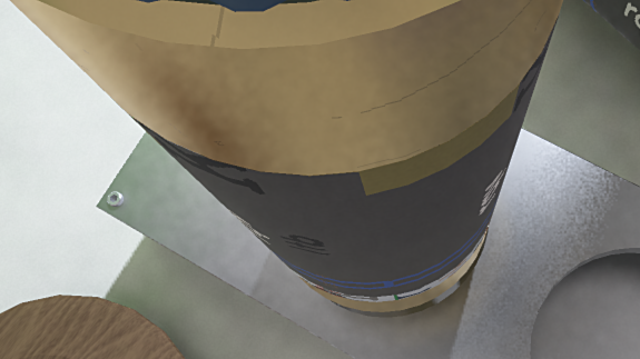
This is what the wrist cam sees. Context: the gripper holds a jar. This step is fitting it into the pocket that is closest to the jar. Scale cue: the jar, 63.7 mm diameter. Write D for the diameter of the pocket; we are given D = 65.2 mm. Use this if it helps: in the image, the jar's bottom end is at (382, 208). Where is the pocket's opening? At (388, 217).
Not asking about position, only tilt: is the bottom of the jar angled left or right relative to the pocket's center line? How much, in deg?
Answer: Left, 8°

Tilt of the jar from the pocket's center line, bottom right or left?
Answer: Left

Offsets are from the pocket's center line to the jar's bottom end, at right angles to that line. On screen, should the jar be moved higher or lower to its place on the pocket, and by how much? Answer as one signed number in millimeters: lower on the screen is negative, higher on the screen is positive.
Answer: +1.3 mm

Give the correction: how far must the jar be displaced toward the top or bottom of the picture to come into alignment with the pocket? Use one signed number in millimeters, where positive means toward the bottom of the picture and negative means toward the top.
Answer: -1.3 mm

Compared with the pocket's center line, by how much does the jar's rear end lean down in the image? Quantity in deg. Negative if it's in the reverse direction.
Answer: -1

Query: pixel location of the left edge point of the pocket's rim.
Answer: (290, 219)

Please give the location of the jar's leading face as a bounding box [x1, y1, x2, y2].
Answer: [282, 117, 480, 305]

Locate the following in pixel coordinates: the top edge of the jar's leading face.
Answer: (385, 116)

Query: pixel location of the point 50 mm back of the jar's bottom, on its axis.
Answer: (364, 134)

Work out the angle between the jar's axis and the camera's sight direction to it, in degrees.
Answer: 19°

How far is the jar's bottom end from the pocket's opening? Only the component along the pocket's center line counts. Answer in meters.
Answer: 0.0132 m

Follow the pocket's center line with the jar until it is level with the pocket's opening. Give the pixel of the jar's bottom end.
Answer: (391, 221)

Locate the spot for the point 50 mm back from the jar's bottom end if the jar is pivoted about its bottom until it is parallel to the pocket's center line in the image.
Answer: (332, 137)

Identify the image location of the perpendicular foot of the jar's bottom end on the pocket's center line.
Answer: (379, 204)
